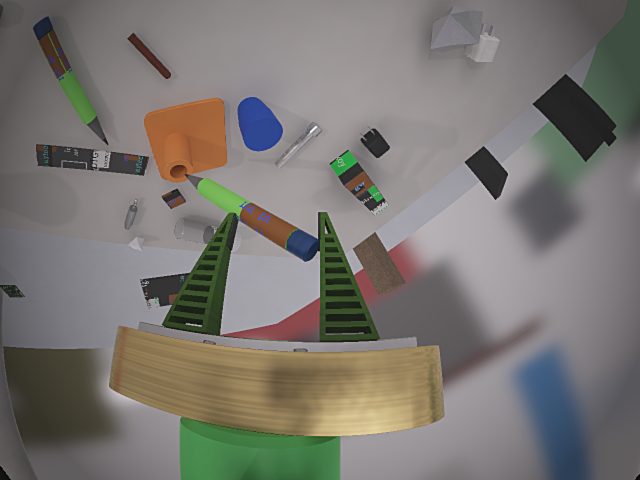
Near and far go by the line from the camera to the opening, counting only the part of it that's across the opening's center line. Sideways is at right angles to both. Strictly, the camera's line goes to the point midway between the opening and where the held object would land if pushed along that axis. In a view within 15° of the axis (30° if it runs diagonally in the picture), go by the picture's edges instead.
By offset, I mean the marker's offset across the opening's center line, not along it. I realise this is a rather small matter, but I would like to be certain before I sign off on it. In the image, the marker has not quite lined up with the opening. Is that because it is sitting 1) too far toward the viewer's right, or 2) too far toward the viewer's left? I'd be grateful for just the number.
1
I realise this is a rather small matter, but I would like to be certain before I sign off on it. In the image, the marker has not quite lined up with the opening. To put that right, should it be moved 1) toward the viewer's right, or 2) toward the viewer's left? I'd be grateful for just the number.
2
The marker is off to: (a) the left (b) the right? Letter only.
b
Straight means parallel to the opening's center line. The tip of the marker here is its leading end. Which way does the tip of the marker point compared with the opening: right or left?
Left
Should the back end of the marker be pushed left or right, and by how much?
Left, 25°
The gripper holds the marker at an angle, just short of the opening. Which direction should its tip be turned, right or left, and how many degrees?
Right, 25 degrees
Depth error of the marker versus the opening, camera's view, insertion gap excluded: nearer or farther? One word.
nearer
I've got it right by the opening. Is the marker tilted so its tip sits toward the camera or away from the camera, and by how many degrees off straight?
Tip away from the camera, 20°
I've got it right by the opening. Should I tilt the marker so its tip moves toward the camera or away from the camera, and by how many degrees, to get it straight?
Tip toward the camera, 20°
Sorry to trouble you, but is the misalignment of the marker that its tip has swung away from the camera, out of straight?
Yes
